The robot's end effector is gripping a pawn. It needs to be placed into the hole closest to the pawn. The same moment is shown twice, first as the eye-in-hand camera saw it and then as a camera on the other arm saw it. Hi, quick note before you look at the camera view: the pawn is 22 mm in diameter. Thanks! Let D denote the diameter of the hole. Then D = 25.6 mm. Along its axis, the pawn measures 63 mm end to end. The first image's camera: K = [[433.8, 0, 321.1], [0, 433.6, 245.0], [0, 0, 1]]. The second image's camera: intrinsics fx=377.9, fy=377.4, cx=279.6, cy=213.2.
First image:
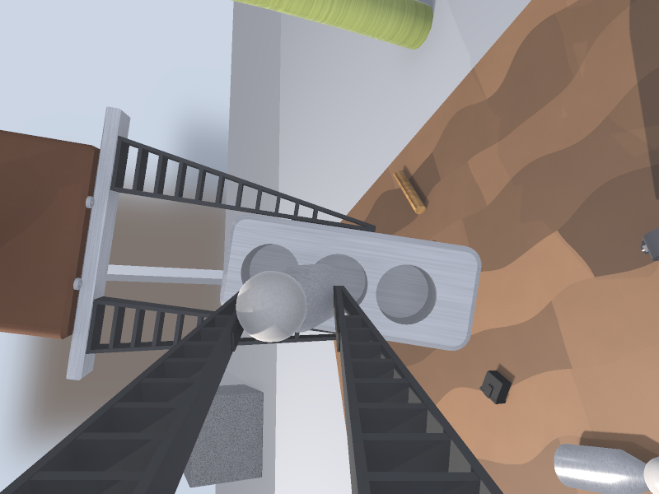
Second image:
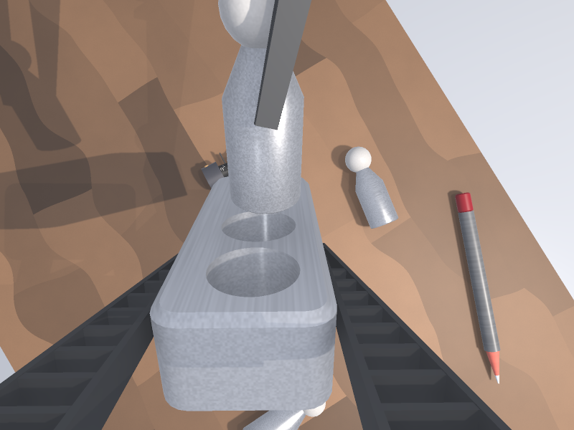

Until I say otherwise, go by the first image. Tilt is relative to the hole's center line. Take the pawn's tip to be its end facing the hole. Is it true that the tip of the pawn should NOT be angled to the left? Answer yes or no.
no
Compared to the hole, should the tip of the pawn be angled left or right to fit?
Left.
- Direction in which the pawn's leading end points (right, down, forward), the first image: [0.26, 0.03, 0.97]
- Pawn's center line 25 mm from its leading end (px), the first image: (301, 297)
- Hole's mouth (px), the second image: (258, 224)
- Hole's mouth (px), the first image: (337, 283)
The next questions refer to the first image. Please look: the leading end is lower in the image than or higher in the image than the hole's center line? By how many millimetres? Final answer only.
1.9 mm lower
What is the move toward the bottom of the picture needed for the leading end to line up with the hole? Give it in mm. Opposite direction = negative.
-1.9
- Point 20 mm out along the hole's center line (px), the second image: (256, 168)
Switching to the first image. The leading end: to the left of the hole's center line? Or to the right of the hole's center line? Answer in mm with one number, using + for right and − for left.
-6.6
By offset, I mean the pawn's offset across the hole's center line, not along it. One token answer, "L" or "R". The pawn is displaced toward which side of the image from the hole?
L
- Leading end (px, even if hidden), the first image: (321, 291)
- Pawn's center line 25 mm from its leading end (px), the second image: (263, 118)
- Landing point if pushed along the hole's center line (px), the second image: (266, 232)
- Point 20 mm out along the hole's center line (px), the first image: (337, 288)
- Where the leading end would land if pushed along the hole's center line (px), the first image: (322, 288)
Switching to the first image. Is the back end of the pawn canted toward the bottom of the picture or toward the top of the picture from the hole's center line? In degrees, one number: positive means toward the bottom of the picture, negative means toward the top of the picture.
-1.4
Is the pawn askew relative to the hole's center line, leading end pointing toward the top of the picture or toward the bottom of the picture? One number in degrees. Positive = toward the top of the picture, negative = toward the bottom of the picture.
-1.4
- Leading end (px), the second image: (265, 194)
